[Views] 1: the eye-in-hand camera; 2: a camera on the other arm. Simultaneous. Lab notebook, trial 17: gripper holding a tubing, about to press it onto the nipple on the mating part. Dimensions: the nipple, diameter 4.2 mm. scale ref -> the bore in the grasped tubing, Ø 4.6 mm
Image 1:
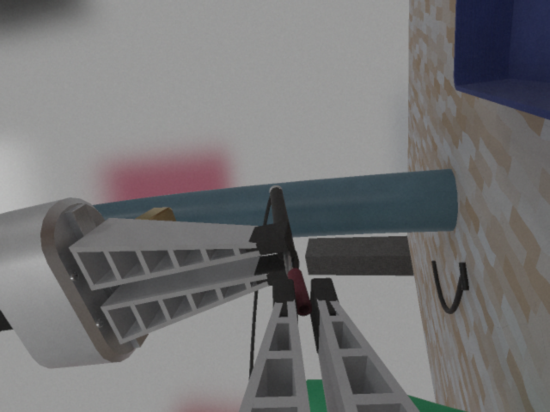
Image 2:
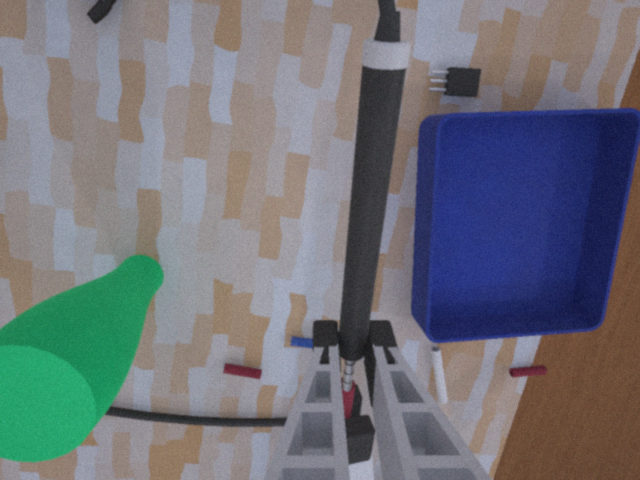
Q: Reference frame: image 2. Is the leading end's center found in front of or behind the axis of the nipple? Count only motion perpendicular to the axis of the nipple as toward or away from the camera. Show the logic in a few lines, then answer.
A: Image 2: leading end at (346,383), nipple at (346,387)
Image 1: leading end at (294,274), nipple at (290,274)
Let g be the gap along the axis, d the offset away from image 2's camera, and s the offset to the right in image 2
s ≈ -0.3 mm
In image 2 it looks -1.7 mm out along the axis: 0.6 g - 0.8 d = -1.7
In image 1 it looks 2.4 mm across the axis (right is positive): 0.97 d - 0.25 s = 2.4
Solving: g = 0.4 mm, d = 2.4 mm
Answer: behind
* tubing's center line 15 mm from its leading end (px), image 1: (299,291)
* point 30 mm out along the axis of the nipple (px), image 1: (296,314)
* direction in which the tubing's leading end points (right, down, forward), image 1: [-0.09, -0.38, 0.92]
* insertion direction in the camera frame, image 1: [-0.05, -0.38, 0.92]
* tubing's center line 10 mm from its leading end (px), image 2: (344,397)
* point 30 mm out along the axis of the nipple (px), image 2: (341,429)
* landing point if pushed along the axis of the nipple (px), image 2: (346,383)
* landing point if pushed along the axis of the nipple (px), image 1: (294,273)
